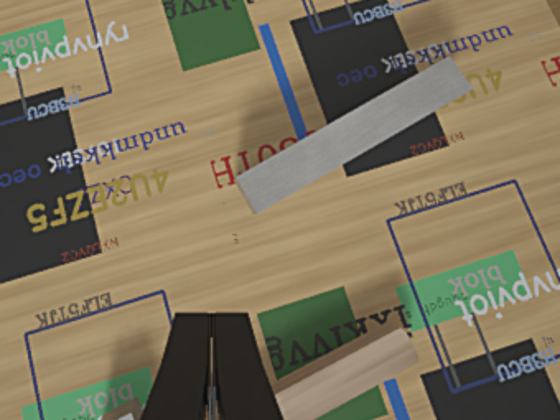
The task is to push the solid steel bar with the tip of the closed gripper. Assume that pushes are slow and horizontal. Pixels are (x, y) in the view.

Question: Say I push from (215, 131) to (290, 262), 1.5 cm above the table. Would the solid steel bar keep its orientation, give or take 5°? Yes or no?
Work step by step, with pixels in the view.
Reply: In the view, it goes mostly down.
The center of mass is at (349, 136).
The push's line passes left of the center of mass.
Pushing down, left of the center of mass, turns it counterclockwise.
Answer: No
